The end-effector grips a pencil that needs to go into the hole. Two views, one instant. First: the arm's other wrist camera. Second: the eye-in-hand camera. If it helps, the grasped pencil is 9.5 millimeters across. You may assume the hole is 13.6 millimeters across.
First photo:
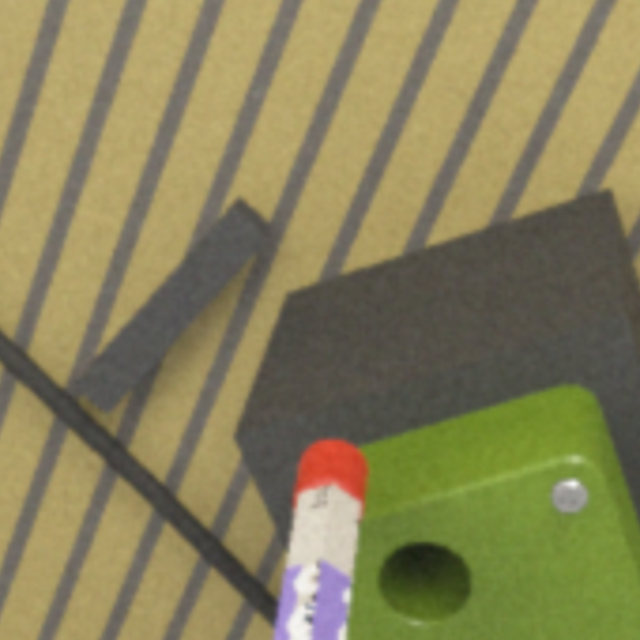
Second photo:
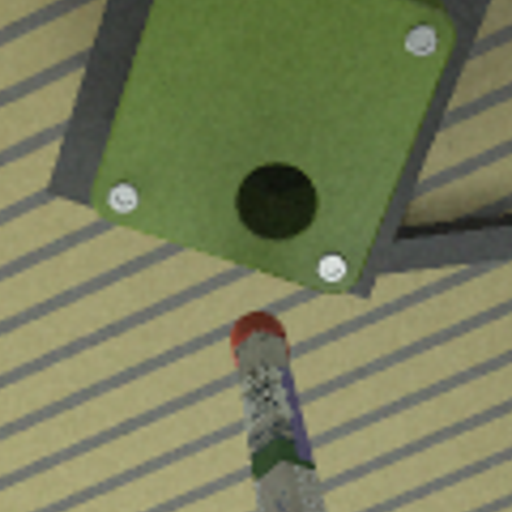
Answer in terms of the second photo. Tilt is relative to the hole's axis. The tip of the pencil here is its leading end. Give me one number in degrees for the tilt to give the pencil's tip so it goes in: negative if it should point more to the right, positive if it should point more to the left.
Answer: -4°
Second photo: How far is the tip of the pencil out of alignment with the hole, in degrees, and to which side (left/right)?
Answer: 4 degrees, left
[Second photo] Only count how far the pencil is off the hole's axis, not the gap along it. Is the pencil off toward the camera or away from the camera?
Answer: away from the camera
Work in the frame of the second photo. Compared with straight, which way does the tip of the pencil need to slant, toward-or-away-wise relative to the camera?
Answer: Toward the camera
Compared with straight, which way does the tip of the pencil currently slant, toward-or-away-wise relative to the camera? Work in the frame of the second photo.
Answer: Away from the camera
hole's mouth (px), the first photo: x=424, y=584
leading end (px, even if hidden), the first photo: x=334, y=465
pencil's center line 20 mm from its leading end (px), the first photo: x=322, y=551
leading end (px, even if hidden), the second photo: x=257, y=336
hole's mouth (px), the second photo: x=277, y=202
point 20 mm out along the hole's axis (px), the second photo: x=277, y=244
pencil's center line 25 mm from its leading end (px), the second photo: x=267, y=383
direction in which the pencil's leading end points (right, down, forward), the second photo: [-0.09, -0.27, 0.96]
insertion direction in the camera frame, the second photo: [-0.02, -0.38, 0.93]
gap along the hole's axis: 3 mm
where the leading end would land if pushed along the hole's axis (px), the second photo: x=257, y=329
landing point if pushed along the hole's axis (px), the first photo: x=336, y=456
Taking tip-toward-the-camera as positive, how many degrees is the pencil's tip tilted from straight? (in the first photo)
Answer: 7 degrees
